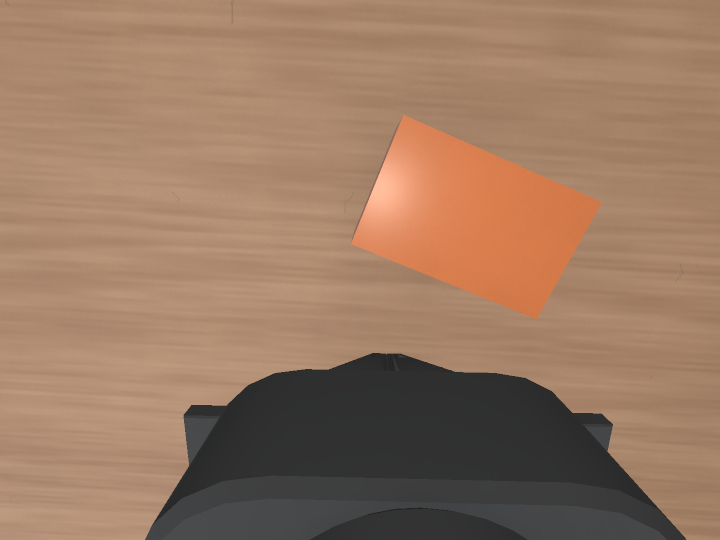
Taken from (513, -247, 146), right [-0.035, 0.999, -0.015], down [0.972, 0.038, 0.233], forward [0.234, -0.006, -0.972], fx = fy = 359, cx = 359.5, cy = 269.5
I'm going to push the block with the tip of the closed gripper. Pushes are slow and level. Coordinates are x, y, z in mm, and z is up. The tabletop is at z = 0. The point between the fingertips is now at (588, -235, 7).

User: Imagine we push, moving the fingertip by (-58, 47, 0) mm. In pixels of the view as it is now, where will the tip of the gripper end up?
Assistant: (514, 236)

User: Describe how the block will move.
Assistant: It slides, and turns counterclockwise by about 30° (seen from above).

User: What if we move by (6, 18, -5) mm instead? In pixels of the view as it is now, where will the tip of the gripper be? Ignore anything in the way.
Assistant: (425, 377)

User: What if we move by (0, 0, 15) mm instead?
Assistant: (388, 388)
